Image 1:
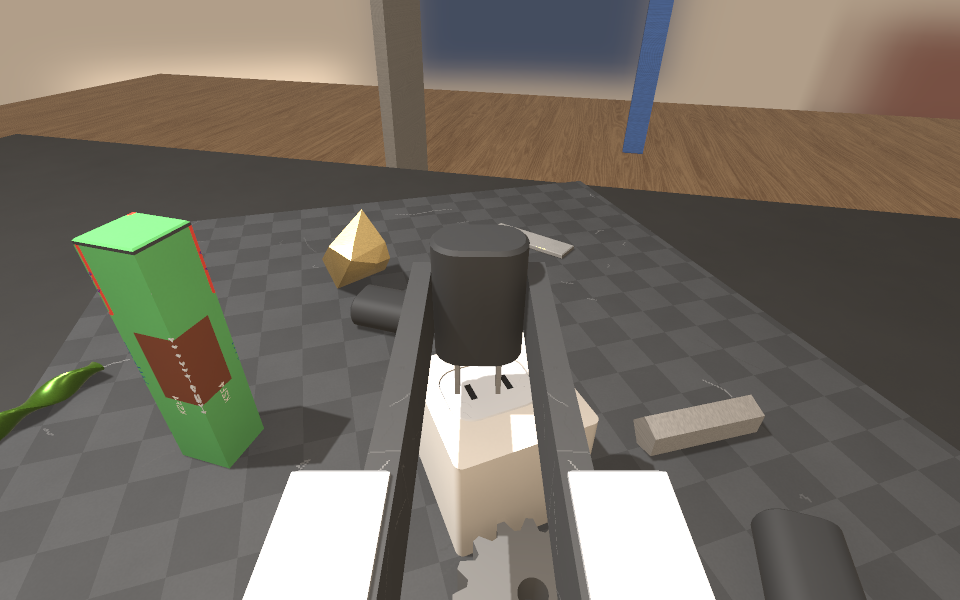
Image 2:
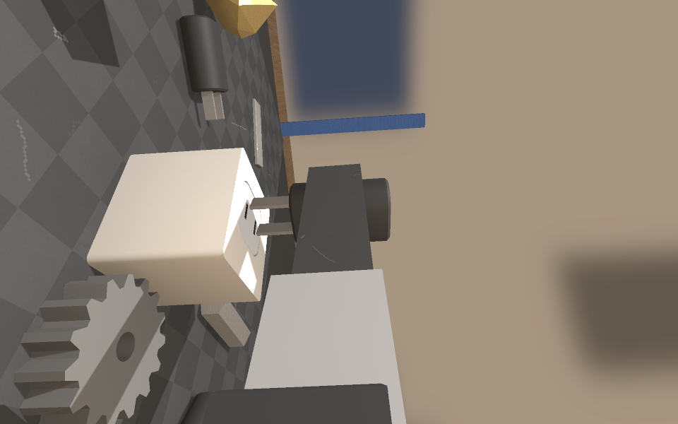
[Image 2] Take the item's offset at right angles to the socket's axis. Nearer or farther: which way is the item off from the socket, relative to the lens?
Nearer
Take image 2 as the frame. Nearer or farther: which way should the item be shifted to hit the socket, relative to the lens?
Farther
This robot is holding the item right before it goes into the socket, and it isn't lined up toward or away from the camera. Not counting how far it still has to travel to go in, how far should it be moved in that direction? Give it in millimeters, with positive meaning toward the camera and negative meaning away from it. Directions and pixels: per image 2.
-5 mm
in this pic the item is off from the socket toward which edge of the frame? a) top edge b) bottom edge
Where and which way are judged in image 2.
a
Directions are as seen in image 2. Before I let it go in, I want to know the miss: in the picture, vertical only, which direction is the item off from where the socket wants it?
Up
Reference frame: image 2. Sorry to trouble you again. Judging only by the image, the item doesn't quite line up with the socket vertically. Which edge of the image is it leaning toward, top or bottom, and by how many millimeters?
Top, 1 mm
